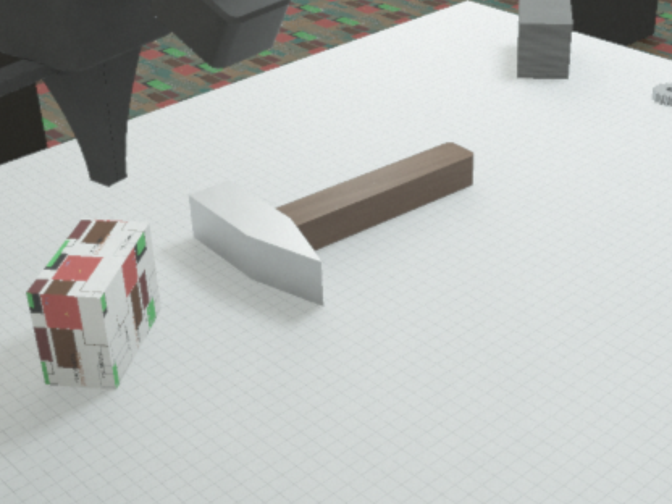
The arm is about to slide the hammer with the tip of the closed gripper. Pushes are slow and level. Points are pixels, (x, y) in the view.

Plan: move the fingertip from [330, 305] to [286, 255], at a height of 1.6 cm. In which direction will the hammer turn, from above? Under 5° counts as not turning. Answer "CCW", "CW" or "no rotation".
CCW
